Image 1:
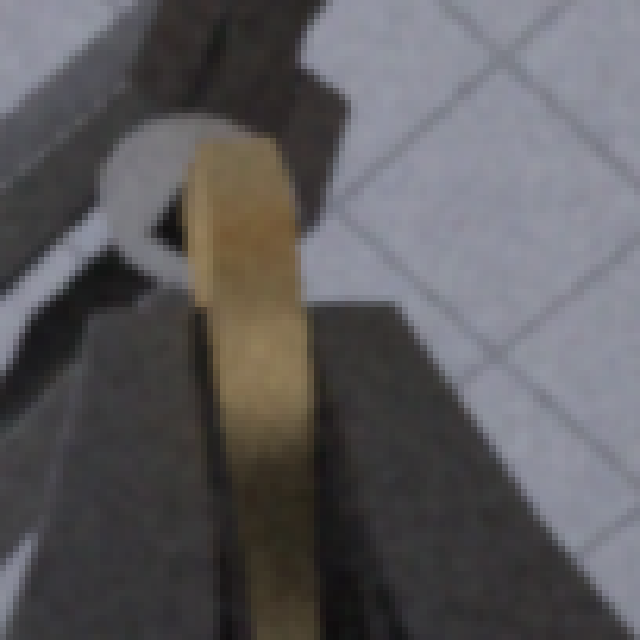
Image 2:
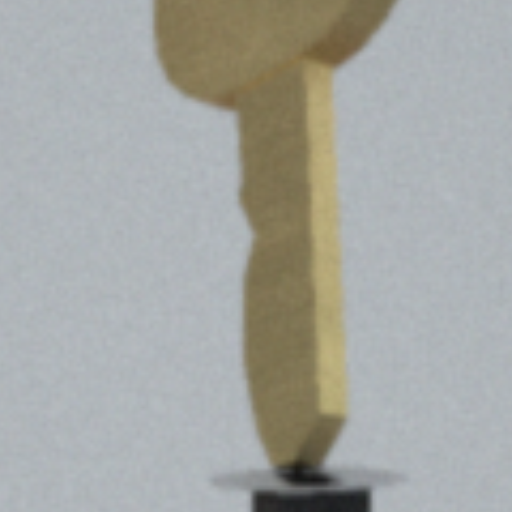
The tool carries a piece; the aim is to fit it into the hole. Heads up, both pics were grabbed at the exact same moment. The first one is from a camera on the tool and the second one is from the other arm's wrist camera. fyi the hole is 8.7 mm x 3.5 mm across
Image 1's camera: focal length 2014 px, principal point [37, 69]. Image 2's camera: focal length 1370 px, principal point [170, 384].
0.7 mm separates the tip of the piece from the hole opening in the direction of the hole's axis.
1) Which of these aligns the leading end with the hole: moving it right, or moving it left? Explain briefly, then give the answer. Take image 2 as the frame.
Leading end at [296, 466], hole at [307, 478]
Gap along the axis ≈ 0.7 mm
Pushed straight in, it lands at [296, 476]
Its miss has a component of 10.3 px left
Scale that way ≈ 14.4 px/mm
Offset = 10.3 / 14.4 = 0.7 mm
Answer: Right
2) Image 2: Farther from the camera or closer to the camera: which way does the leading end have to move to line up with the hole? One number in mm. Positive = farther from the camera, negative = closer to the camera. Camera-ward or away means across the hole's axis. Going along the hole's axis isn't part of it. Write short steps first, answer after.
Image 2: leading end at [296, 466], hole at [307, 478]
Image 1: leading end at [204, 187], hole at [197, 203]
Let g be the gap along the axis, d the offset away from image 2's camera, and s the offset to the right in image 2
s ≈ -0.7 mm
In image 2 it looks 0.9 mm out along the axis: 0.99 g + 0.12 d = 0.9
In image 1 it looks -1.2 mm out along the axis: 0.51 g - 0.76 d + 0.4 s = -1.2
Solving: g = 0.7 mm, d = 1.7 mm
Answer: -1.7
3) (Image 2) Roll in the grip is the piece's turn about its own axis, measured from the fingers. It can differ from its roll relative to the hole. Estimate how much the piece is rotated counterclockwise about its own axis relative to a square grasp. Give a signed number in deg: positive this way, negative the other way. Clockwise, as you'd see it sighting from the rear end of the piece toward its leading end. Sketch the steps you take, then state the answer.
Across its leading end, its midline runs from [282, 464] to [310, 468]
Square in the fingers, that would run from [282, 464] to [310, 468]
So it's rolled about 0°
Answer: 0
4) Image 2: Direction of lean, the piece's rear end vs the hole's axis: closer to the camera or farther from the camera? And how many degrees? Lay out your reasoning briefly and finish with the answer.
If it were straight, the piece would be seen about 84° from end-on
It's seen about 101° from end-on
Its rear end leans 101 - 84 = 17° farther from the camera, so its leading end points closer to the camera
Answer: 17 degrees farther
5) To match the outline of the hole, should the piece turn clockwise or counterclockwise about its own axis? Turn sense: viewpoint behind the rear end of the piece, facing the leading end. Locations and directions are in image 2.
Clockwise
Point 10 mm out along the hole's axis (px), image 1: [176, 278]
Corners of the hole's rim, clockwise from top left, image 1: [207, 146], [251, 172], [187, 260], [145, 235]
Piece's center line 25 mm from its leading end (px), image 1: [226, 308]
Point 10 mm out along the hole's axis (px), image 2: [303, 334]
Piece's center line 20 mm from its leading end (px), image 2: [286, 200]
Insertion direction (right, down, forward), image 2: [0.03, 1.00, 0.05]
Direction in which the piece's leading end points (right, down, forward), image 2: [0.02, 0.97, -0.24]
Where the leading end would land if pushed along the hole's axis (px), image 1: [206, 182]
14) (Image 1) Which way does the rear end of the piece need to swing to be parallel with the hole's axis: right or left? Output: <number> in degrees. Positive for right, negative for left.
-7
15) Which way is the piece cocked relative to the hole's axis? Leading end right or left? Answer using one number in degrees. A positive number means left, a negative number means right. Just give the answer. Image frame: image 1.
7
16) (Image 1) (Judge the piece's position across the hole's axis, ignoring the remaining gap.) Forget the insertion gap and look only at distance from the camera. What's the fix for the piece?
Move it away from the camera.
